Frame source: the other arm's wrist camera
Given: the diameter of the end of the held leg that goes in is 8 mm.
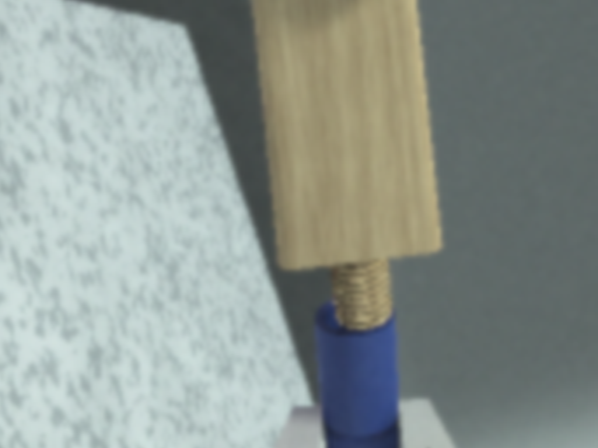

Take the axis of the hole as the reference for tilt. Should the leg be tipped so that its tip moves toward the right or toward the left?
Its tip should move toward the left.
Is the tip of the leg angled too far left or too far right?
Too far right
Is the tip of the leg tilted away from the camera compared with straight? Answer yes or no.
yes
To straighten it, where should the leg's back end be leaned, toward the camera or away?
It should be leaned away from the camera.
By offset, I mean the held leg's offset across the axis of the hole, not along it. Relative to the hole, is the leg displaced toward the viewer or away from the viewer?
Toward the viewer
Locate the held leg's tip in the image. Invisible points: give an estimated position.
x=363, y=312
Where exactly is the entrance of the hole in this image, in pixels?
x=354, y=315
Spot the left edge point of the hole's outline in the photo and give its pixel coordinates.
x=323, y=317
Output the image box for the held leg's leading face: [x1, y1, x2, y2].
[336, 295, 391, 329]
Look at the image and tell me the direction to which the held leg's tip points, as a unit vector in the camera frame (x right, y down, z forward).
[0.11, 0.80, 0.59]
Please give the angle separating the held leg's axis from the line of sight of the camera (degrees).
52°
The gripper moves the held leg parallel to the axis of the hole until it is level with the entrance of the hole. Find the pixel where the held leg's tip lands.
x=364, y=326
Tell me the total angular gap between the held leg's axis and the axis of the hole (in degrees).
8°
